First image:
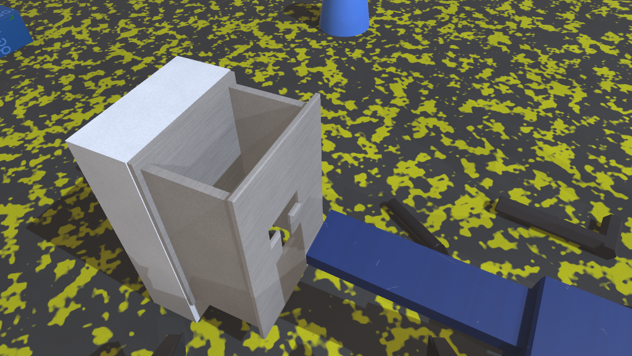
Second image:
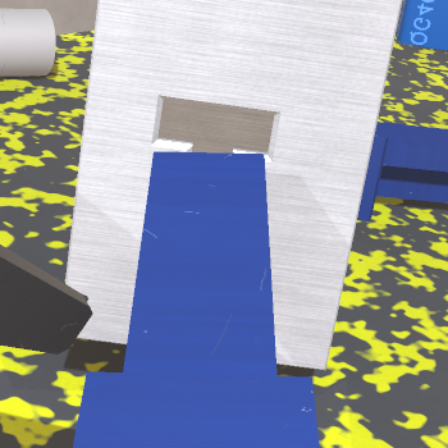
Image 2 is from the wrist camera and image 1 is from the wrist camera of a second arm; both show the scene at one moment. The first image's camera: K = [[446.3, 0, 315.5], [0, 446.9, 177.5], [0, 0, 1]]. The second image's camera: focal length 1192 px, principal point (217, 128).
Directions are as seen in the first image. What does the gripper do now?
Swing the held T-shaped piece's rear end 2° up in the image and 3° closer to the camera, pivoting on its tip. Twist it 7° clockwise, as seen from its rear end. Move the held T-shaped piece 1.6 mm up in the image and 2.4 mm closer to the camera. Then guide it straight in.
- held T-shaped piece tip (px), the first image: (319, 244)
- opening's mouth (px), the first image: (287, 228)
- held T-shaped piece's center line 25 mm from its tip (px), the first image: (385, 273)
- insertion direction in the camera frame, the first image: [-0.90, -0.29, 0.32]
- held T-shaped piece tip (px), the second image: (208, 201)
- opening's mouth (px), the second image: (210, 160)
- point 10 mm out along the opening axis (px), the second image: (210, 181)
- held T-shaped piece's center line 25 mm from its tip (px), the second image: (205, 275)
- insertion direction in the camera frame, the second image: [0.00, -0.35, 0.94]
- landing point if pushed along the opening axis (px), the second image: (208, 174)
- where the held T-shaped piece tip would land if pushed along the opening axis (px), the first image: (288, 233)
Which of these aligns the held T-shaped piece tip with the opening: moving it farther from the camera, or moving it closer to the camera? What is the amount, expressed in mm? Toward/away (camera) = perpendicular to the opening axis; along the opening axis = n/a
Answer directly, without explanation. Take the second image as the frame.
2.9 mm closer
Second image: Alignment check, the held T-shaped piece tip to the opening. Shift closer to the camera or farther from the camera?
closer
